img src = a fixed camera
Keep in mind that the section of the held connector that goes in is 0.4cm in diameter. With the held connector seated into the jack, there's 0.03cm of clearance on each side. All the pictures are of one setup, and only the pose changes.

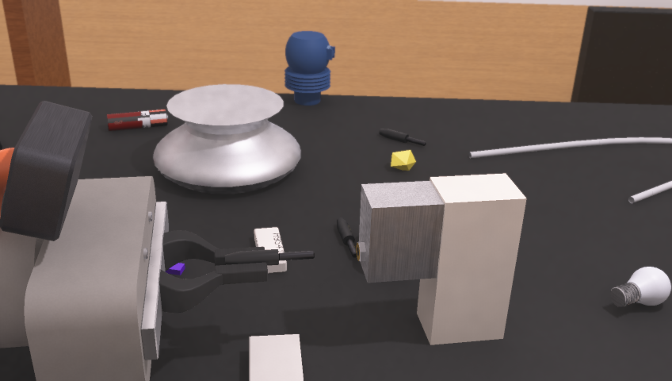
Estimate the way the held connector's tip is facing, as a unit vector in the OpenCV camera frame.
[0.99, -0.05, 0.16]
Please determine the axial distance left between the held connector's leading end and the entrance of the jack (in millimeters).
22.3 mm

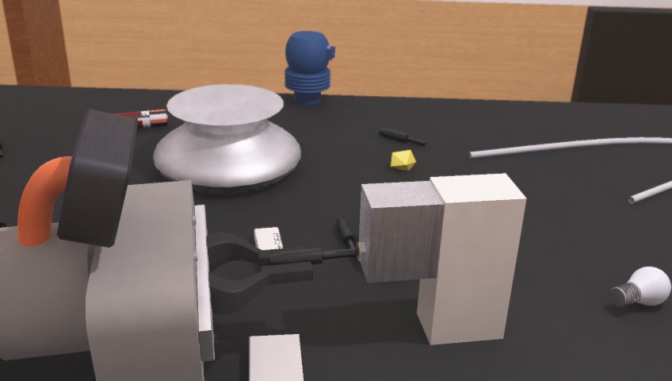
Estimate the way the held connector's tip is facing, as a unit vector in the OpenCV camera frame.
[0.98, -0.08, 0.17]
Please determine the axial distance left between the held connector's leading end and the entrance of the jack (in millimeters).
0.5 mm

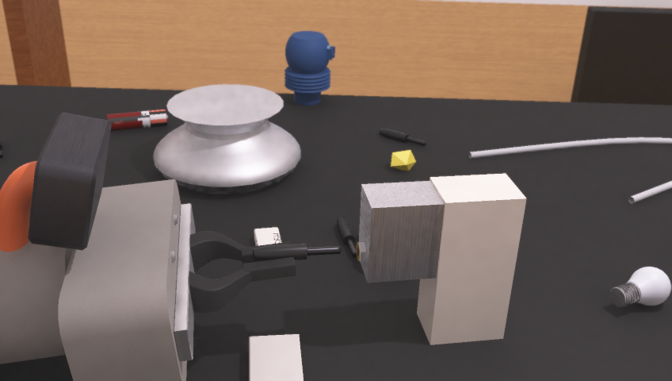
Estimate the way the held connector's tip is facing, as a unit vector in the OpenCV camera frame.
[0.97, -0.03, 0.25]
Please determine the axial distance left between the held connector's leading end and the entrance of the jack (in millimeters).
8.6 mm

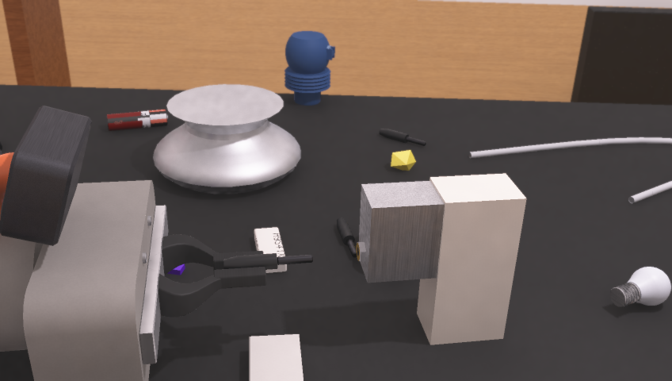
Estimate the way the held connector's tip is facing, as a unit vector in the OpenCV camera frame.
[0.99, -0.06, 0.16]
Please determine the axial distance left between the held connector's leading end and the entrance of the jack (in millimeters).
23.0 mm

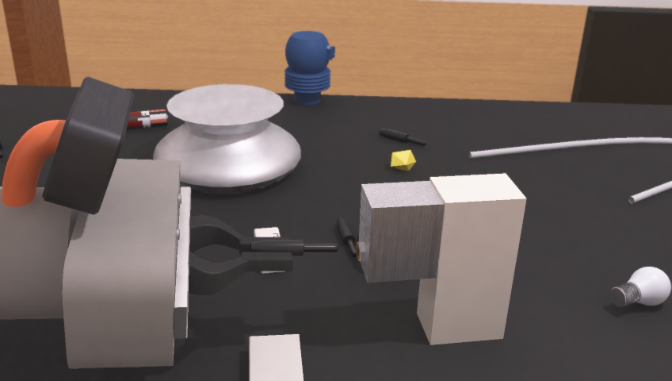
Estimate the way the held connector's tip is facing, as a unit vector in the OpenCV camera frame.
[0.98, 0.02, 0.19]
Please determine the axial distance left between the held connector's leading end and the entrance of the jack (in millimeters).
9.5 mm

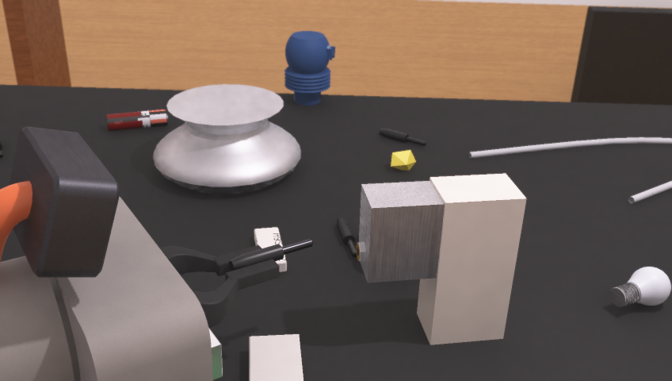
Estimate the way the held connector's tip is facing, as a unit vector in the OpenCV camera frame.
[0.84, -0.22, 0.49]
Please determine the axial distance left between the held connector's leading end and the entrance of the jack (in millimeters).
23.0 mm
